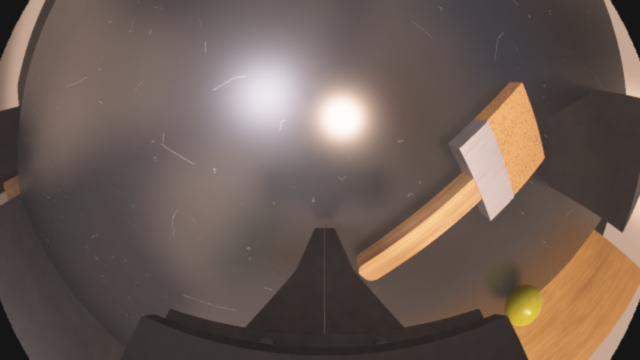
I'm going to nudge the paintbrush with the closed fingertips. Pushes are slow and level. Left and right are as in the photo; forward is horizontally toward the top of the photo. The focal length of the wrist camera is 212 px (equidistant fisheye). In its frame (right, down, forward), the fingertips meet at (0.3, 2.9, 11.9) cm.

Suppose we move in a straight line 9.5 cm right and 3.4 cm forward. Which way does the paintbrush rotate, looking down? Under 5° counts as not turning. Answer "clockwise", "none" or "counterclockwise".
none

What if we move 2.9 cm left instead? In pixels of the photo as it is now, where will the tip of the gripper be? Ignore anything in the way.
(275, 229)
